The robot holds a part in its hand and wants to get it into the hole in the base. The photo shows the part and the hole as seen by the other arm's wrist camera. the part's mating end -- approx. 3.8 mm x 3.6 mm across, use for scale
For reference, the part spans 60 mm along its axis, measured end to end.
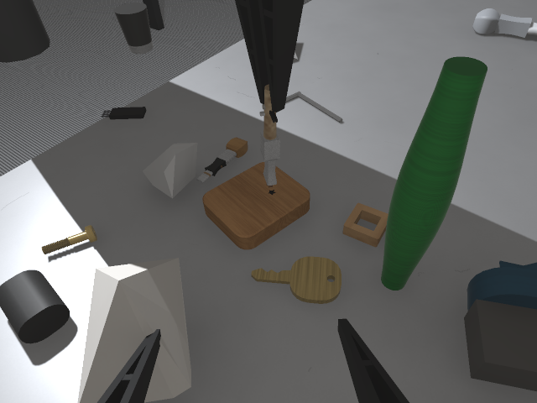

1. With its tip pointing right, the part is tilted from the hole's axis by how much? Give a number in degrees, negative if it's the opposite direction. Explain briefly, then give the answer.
Tip at (270, 185)
50 mm back along its center line: (270, 107)
If it were straight, that would be at (265, 104)
The difference has a component of 4.5 px right
At about 2.22 px/mm, that's 4.5 / 2.22 = 2.0 mm
Its back end leans asin(2.0 / 50) = 2° that way, so its tip points left
Answer: -2
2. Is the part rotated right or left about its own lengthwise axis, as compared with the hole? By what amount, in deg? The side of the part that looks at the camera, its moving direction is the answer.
Unclear from this view: probably between 52° left and 1° left. I'd look again from closer, or from another side.
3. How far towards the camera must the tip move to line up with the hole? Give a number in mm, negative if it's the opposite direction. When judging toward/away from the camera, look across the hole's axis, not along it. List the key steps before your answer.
Tip at (270, 185), hole at (271, 192)
Gap along the axis ≈ 11.7 mm
Pushed straight in, it lands at (270, 200)
Its miss has a component of 8.3 px closer to the camera
Scale that way ≈ 1.22 px/mm
Offset = 8.3 / 1.22 = 6.8 mm
Answer: -6.8
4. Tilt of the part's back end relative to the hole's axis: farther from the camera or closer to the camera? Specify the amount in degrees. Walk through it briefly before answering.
If it were straight, the part would be seen about 47° from end-on
It's seen about 45° from end-on
Its back end leans 47 - 45 = 2° closer to the camera, so its tip points farther from the camera
Answer: closer, 2°
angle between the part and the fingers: 3°
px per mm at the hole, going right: 1.7
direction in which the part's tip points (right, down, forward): [0.00, 0.65, 0.76]
